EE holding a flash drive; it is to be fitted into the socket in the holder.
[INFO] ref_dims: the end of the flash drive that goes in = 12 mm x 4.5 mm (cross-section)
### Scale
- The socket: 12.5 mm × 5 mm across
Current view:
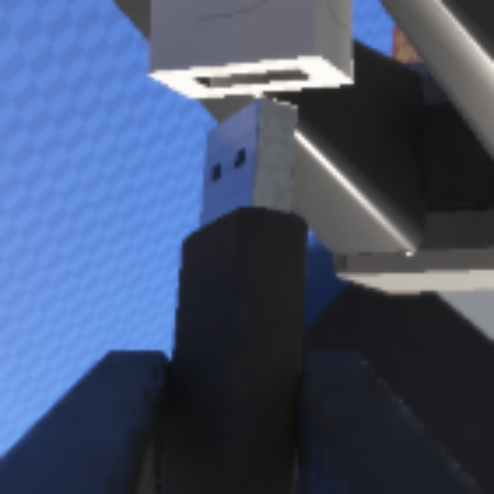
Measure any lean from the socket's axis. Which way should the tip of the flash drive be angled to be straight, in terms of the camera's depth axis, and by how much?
Toward the camera, 10°
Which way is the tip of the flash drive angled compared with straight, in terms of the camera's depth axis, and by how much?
Away from the camera, 10°
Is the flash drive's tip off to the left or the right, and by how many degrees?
The right, 3°
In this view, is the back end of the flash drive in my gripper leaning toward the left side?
Yes
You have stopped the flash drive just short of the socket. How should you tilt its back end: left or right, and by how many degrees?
Right, 3°
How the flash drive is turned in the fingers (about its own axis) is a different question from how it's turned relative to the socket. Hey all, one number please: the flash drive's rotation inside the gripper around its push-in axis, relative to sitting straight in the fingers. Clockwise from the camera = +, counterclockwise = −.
28°
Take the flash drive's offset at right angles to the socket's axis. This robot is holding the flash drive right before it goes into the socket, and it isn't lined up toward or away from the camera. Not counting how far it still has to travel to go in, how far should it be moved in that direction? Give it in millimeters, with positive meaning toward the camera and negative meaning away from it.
-4.2 mm
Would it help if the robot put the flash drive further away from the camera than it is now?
Yes
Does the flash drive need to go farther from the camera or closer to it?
Farther from the camera, by 4.2 mm.
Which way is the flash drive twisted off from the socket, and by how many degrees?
Counterclockwise, 40°
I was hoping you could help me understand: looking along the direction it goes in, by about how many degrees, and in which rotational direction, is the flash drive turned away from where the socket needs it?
40° counterclockwise
